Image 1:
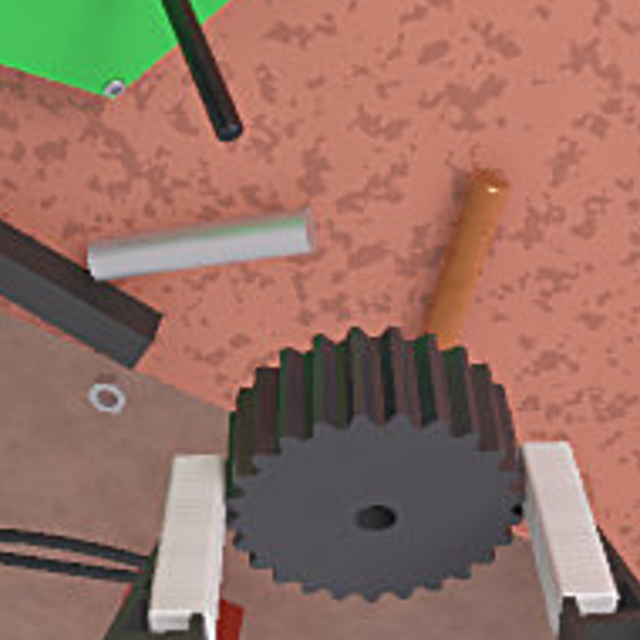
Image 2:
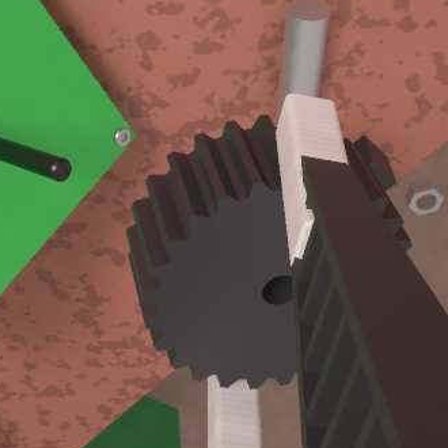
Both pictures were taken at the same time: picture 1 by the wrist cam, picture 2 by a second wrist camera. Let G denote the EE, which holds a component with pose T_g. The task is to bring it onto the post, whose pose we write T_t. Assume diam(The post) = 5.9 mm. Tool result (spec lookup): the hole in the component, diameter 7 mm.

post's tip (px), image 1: (231, 135)
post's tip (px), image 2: (63, 170)
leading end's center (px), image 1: (370, 431)

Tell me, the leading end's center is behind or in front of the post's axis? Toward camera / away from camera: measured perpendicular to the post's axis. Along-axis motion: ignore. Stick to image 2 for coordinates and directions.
in front

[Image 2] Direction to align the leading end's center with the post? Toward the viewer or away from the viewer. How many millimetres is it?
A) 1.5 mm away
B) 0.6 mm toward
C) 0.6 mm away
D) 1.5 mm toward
A
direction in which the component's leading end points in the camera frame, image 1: [-0.02, -0.73, 0.69]
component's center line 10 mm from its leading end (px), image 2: (267, 257)
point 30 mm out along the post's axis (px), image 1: (285, 265)
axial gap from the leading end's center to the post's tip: 65.4 mm
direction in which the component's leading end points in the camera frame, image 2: [-0.23, -0.58, 0.78]

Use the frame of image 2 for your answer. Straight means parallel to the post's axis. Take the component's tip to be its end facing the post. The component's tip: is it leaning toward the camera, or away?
away

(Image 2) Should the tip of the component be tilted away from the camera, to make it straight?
No
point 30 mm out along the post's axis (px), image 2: (141, 197)

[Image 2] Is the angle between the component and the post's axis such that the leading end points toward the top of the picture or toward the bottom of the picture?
up

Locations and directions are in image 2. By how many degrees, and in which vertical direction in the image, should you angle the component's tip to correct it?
29° down
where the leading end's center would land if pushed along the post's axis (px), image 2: (61, 160)
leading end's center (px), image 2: (253, 225)
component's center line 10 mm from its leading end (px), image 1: (373, 474)
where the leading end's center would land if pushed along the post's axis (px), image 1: (243, 130)
